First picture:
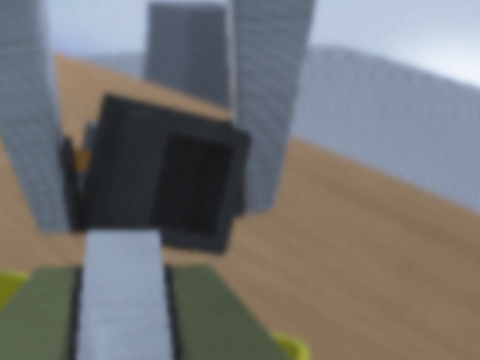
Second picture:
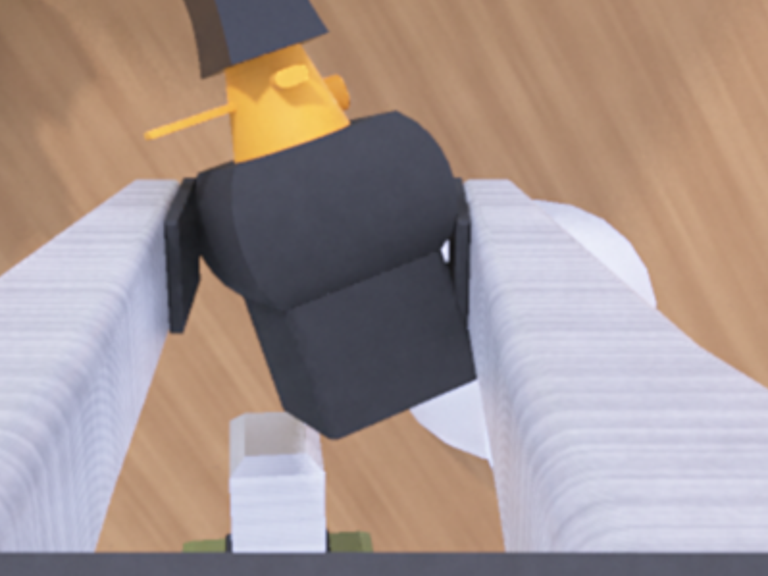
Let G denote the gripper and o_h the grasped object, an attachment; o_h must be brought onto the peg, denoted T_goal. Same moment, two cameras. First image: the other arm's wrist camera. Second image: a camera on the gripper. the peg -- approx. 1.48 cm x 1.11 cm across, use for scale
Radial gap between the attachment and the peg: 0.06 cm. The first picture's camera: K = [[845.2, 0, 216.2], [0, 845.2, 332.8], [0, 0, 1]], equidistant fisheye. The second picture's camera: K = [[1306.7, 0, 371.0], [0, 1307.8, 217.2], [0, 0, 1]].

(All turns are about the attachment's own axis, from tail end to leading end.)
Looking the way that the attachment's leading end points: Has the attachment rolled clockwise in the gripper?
no
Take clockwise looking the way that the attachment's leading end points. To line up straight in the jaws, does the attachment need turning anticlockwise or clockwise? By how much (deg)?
clockwise, 19°
